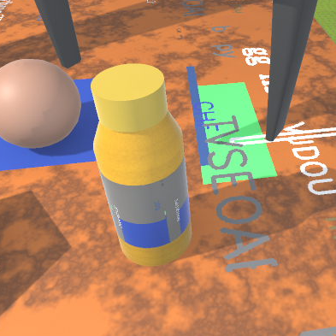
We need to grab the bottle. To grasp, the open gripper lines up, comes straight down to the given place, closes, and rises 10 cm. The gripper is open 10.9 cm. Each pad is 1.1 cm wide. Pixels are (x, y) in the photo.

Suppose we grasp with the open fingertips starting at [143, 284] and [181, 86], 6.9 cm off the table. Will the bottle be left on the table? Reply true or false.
true
